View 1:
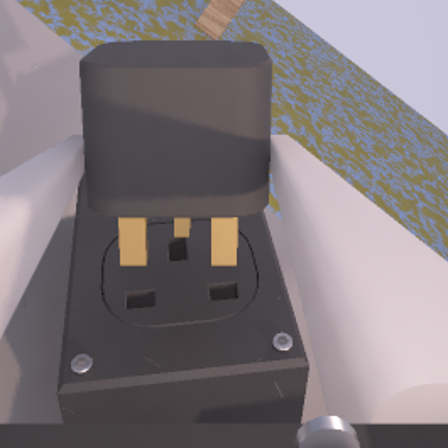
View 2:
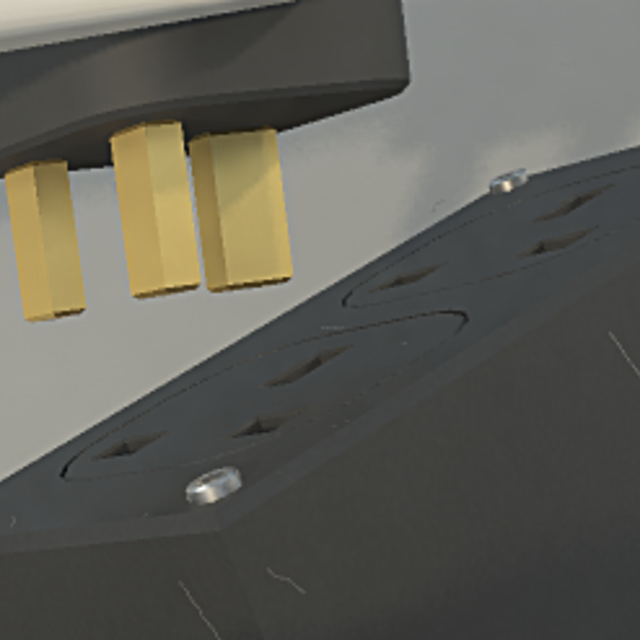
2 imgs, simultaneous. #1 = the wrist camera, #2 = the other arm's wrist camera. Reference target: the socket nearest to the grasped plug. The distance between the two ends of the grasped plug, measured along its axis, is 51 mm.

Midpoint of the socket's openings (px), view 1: x=179, y=267
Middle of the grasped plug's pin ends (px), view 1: x=180, y=244
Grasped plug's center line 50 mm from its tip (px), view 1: x=178, y=56
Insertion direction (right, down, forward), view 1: [0.00, 0.85, 0.52]
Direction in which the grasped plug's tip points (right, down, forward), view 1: [0.00, 0.97, 0.24]
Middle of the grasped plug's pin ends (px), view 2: x=189, y=296
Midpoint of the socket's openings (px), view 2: x=257, y=396
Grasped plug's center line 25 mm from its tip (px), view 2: x=156, y=43
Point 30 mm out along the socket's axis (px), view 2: x=147, y=122
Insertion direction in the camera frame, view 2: [0.41, 0.87, 0.27]
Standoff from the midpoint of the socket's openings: 12.7 mm
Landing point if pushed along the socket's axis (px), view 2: x=235, y=410
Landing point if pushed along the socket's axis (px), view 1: x=182, y=278
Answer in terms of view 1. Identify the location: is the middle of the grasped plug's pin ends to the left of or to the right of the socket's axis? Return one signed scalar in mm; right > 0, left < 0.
+0.6
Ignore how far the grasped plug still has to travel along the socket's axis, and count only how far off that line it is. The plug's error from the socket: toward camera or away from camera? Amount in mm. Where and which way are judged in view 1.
Toward camera, 3.7 mm.
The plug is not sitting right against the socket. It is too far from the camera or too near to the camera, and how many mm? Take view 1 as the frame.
Too near to the camera, by 3.7 mm.
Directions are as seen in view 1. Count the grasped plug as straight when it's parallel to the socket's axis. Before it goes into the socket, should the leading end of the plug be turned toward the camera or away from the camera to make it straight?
away
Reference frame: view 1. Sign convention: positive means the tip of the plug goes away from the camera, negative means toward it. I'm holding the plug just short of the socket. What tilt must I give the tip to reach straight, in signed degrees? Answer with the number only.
17
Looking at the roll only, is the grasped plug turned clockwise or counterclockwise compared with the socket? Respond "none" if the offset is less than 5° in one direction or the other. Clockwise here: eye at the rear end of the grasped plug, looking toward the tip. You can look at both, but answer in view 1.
Clockwise
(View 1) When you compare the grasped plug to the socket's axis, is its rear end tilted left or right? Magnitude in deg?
Right, 1°
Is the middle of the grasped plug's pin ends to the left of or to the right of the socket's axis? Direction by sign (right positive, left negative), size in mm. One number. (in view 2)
-2.6
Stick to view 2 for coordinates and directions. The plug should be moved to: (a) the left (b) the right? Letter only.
b
